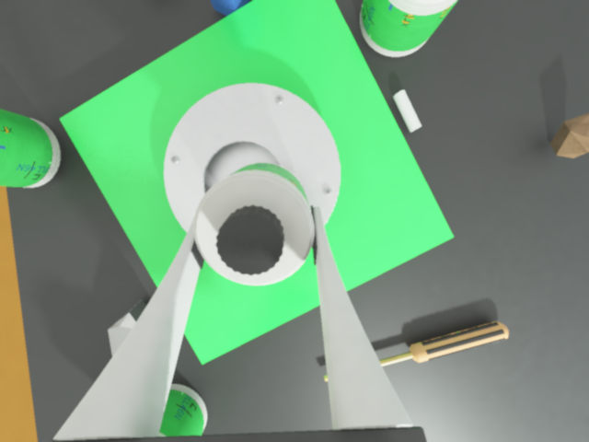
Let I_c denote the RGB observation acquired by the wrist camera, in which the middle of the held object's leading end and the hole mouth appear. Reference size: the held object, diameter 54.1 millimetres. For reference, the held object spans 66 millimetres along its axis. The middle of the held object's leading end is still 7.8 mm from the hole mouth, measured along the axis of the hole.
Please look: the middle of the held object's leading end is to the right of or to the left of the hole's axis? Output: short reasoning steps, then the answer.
Leading end at (265, 204), hole at (243, 182)
Gap along the axis ≈ 7.8 mm
Pushed straight in, it lands at (266, 204)
Its miss has a component of 23.4 px to the right
Scale that way ≈ 1.47 px/mm
Offset = 23.4 / 1.47 = 15.9 mm
Answer: Right
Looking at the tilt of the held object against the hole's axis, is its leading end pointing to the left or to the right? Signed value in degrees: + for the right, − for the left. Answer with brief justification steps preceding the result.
Leading end at (265, 204)
50 mm back along its center line: (255, 231)
If it were straight, that would be at (248, 205)
The difference has a component of 5.7 px to the right
At about 2.19 px/mm, that's 5.7 / 2.19 = 2.6 mm
Its rear end leans asin(2.6 / 50) = 3° that way, so its leading end points to the left
Answer: -3
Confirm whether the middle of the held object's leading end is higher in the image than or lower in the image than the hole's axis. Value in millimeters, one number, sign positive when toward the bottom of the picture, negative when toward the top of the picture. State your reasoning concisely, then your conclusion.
Leading end at (265, 204), hole at (243, 182)
Gap along the axis ≈ 7.8 mm
Pushed straight in, it lands at (266, 204)
Its miss has a component of 21.4 px toward the bottom of the picture
Scale that way ≈ 1.49 px/mm
Offset = 21.4 / 1.49 = 14.4 mm
Answer: 14.4
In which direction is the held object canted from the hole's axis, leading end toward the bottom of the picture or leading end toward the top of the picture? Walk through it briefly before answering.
Leading end at (265, 204)
50 mm back along its center line: (255, 231)
If it were straight, that would be at (248, 205)
The difference has a component of 25.7 px toward the bottom of the picture
At about 2.2 px/mm, that's 25.7 / 2.2 = 11.7 mm
Its rear end leans asin(11.7 / 50) = 14° that way, so its leading end points toward the top of the picture
Answer: Up
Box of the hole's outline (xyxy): [202, 141, 283, 223]
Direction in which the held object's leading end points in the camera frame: [-0.02, -0.31, 0.95]
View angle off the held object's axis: 15°
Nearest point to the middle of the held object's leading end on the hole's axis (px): (240, 182)
